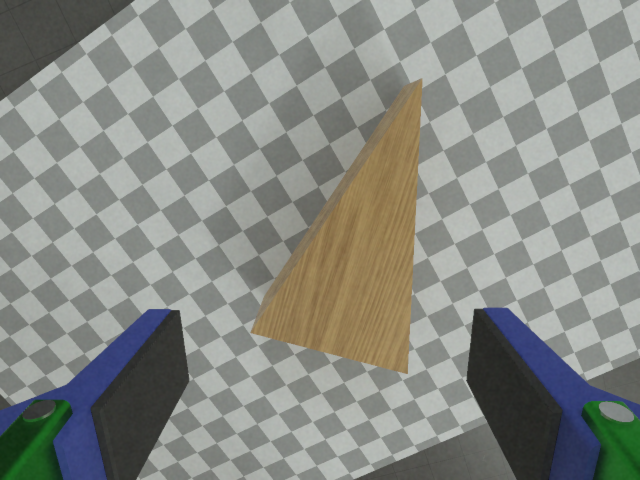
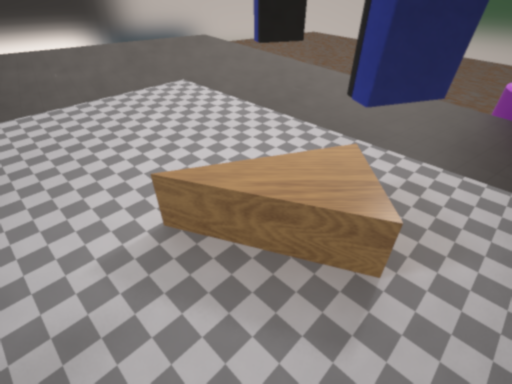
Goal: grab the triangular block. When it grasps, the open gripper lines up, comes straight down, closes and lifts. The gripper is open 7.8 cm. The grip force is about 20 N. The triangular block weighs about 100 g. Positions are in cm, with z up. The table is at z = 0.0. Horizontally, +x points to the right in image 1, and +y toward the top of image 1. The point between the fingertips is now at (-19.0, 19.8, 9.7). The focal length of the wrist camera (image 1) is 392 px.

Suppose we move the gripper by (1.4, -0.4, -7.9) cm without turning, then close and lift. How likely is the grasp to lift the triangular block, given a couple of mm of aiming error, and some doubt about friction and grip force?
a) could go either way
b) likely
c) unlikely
a

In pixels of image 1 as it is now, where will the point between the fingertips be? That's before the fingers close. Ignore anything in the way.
(357, 260)

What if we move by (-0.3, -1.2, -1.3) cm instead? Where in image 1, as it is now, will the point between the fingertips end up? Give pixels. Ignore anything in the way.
(317, 357)

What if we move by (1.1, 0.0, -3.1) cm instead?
(359, 296)

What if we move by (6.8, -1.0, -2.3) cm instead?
(530, 336)

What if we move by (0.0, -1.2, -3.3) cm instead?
(325, 325)

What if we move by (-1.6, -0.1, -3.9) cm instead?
(282, 289)

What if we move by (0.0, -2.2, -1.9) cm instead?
(326, 370)

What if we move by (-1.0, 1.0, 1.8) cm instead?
(280, 352)

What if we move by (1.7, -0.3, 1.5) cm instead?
(394, 391)
